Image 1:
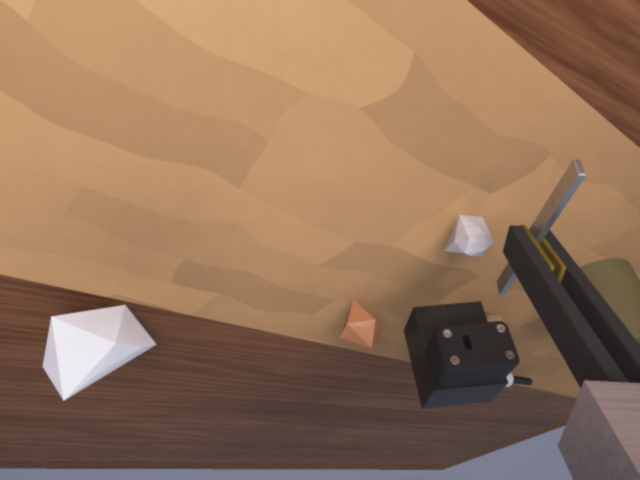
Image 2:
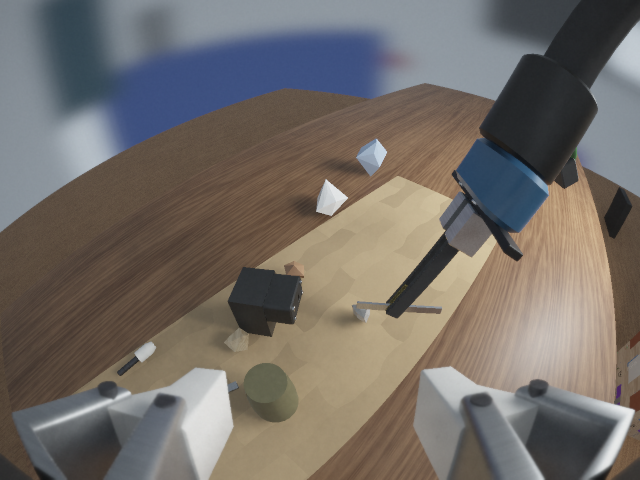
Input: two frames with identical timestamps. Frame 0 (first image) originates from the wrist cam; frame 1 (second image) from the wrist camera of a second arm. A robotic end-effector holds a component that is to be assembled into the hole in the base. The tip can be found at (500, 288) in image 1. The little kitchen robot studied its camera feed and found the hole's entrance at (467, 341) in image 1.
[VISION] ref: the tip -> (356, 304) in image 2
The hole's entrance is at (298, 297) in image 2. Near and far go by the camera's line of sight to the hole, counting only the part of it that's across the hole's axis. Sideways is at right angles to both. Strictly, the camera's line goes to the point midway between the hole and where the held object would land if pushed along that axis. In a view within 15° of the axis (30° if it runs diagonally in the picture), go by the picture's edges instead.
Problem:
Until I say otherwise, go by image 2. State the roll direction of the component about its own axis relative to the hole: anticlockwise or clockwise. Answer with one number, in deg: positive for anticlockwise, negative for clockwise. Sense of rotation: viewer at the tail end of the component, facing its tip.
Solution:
-9
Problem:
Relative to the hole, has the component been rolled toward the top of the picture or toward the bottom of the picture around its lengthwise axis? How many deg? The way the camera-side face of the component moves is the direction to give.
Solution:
up, 9°
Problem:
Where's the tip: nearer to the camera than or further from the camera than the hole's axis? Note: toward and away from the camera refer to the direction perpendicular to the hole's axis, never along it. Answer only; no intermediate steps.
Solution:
further
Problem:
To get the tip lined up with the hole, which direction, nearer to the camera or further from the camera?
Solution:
nearer
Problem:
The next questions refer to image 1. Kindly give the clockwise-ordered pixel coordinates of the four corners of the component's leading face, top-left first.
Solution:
(497, 282), (501, 282), (503, 294), (499, 294)
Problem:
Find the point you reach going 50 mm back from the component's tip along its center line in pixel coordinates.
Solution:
(543, 222)
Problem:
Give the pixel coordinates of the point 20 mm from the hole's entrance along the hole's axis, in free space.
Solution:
(478, 325)
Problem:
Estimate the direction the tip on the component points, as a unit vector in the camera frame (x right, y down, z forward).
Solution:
[-0.04, 0.57, 0.82]
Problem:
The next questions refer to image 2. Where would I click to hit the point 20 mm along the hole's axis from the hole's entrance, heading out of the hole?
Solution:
(319, 299)
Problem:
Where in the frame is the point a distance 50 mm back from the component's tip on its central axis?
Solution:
(410, 308)
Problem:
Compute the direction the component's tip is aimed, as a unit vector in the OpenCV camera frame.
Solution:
[-0.99, -0.08, 0.13]
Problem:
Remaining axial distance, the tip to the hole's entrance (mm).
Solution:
54 mm
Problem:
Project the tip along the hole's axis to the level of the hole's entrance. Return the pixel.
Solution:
(298, 298)
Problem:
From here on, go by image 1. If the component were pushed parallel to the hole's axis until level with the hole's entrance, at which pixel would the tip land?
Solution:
(466, 338)
